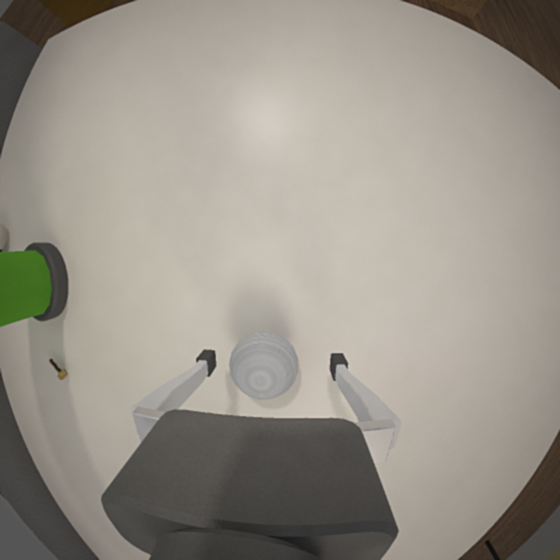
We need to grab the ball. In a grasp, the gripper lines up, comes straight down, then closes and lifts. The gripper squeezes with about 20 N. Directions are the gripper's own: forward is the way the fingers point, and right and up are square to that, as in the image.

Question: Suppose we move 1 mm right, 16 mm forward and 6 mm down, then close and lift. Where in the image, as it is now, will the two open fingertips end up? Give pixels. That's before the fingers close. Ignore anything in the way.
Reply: (223, 358) and (326, 361)

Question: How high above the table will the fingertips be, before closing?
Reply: 31 mm

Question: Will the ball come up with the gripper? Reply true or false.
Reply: true

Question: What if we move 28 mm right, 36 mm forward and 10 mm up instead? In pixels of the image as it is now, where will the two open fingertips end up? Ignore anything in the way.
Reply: (261, 331) and (357, 331)

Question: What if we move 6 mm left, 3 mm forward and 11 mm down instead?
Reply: (210, 370) and (319, 374)

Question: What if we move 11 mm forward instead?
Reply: (220, 352) and (327, 355)

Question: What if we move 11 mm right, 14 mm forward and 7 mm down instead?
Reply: (235, 360) and (340, 362)

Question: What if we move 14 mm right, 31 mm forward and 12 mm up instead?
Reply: (243, 330) and (342, 331)

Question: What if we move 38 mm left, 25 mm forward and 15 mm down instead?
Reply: (181, 359) and (275, 366)

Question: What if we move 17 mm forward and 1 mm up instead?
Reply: (222, 348) and (326, 351)
